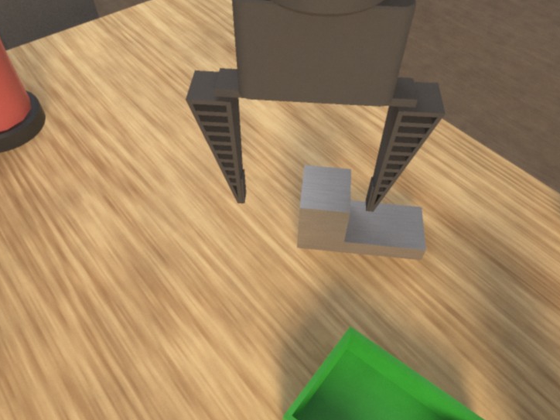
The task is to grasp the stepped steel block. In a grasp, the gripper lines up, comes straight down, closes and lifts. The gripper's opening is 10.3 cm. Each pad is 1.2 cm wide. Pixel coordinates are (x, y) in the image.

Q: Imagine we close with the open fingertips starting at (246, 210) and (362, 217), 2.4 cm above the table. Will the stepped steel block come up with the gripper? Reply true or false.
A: true
